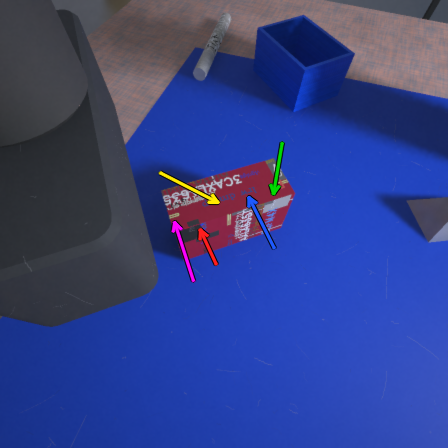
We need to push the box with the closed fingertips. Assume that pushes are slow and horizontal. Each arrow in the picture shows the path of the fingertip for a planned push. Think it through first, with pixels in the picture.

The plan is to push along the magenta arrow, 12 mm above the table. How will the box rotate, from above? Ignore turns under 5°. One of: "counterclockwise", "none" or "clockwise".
Center of mass: (227, 211)
Path: (193, 280) to (174, 222)
Looking along the push, its line passes 42 mm left of the center of mass.
Pushing on the left turns it clockwise.
Answer: clockwise
